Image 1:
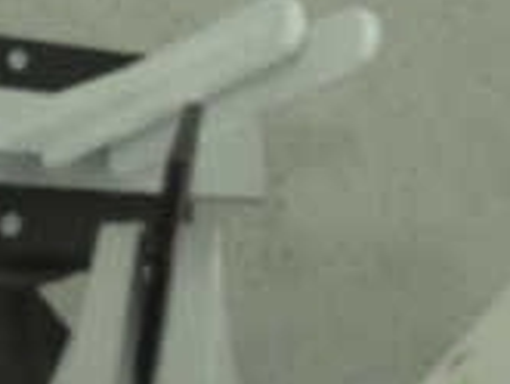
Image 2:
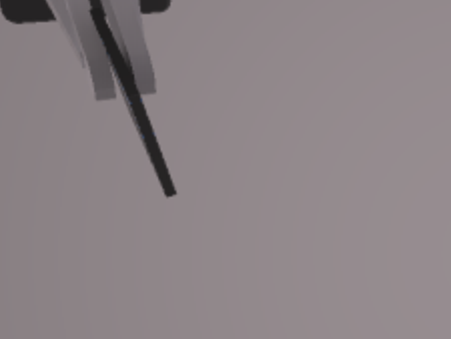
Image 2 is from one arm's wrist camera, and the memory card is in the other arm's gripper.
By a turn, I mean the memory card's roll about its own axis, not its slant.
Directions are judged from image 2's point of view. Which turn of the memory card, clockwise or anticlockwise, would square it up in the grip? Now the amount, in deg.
9 degrees clockwise
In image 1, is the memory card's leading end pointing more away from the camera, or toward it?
away
